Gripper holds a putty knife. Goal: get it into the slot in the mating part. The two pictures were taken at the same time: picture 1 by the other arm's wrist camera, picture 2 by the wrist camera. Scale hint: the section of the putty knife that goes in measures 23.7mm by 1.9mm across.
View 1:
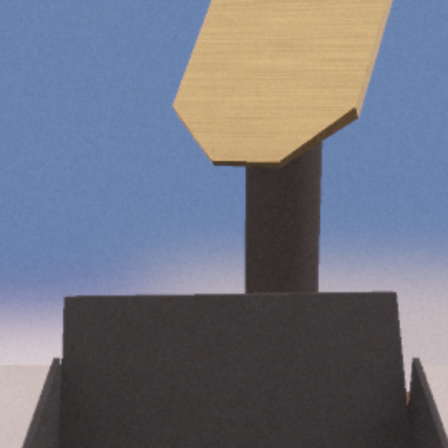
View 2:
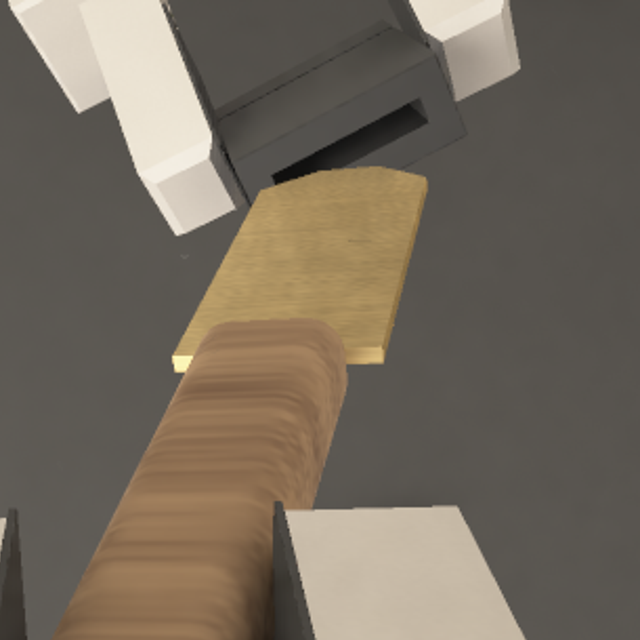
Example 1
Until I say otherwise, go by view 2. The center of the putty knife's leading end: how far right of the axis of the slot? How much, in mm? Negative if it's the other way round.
-3

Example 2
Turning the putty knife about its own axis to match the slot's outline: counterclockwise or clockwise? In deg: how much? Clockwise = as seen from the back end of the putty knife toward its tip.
Counterclockwise, 19°

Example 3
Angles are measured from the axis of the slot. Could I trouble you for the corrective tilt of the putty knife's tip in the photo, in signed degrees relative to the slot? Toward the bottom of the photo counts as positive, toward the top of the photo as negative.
+8°

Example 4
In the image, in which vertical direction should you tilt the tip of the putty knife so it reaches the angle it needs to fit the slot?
Down

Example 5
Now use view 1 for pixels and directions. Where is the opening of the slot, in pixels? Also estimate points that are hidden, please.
(229, 323)

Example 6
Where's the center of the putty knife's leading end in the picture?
(245, 164)

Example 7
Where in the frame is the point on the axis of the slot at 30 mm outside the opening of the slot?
(223, 108)

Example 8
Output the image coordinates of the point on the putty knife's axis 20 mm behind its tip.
(287, 37)

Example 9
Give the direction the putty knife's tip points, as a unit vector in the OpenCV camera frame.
[-0.27, 0.89, -0.37]

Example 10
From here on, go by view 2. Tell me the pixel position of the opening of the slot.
(349, 149)

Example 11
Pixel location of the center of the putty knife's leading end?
(349, 171)

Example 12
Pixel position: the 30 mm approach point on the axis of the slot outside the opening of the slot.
(380, 188)

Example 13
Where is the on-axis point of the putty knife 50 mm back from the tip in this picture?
(294, 313)

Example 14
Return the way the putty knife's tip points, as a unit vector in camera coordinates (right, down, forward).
[0.24, -0.57, 0.79]

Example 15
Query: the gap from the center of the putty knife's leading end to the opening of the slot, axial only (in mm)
20 mm

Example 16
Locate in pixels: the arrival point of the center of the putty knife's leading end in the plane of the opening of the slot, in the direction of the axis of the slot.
(331, 146)

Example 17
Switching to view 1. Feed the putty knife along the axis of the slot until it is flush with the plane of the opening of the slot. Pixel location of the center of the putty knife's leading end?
(251, 314)
